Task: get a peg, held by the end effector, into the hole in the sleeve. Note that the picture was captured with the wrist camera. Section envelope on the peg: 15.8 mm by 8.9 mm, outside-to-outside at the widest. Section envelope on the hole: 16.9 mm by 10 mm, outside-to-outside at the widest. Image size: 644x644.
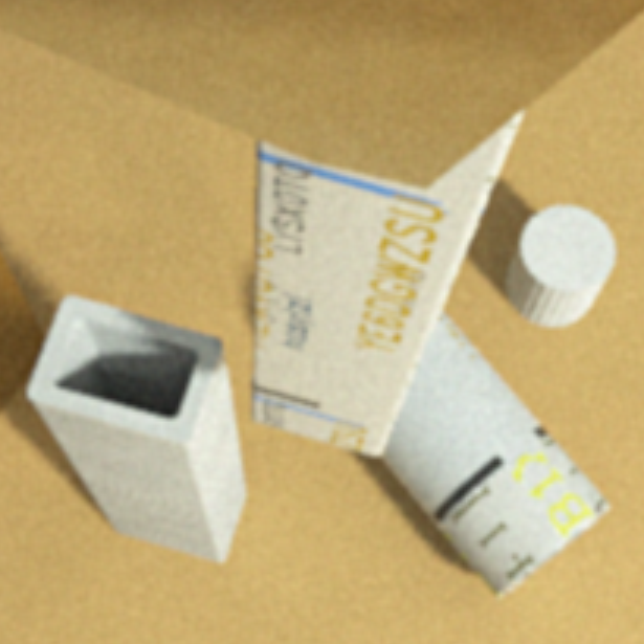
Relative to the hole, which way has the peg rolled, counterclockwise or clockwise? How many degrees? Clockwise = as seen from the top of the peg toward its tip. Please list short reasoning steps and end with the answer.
Across its tip, its midline runs from (264, 388) to (385, 422)
Matched to the hole, that would run from (264, 387) to (384, 423)
So it's rolled about 1° counterclockwise
So: Counterclockwise, 1 deg

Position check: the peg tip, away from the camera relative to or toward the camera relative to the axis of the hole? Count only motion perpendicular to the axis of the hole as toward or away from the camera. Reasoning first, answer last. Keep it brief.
Tip at (324, 405), hole at (126, 368)
Gap along the axis ≈ 10.5 mm
Pushed straight in, it lands at (322, 431)
Its miss has a component of 95.2 px toward the camera
Scale that way ≈ 7.46 px/mm
Offset = 95.2 / 7.46 = 12.8 mm
So: Toward

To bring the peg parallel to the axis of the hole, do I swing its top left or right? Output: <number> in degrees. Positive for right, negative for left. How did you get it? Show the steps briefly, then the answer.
Tip at (324, 405)
50 mm back along its center line: (365, 213)
If it were straight, that would be at (340, 201)
The difference has a component of 22.0 px right
At about 12.74 px/mm, that's 22.0 / 12.74 = 1.7 mm
Its top leans asin(1.7 / 50) = 2° that way, so its tip points left
So: -2

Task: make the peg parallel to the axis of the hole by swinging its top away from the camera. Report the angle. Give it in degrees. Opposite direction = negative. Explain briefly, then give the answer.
If it were straight, the peg would be seen about 19° from end-on
It's seen about 18° from end-on
Its top leans 19 - 18 = 1° toward the camera, so its tip points away from the camera
So: 1
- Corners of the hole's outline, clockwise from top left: (76, 315), (201, 350), (177, 422), (49, 385)
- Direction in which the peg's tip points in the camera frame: [-0.08, 0.27, 0.96]
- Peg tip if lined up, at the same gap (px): (114, 337)
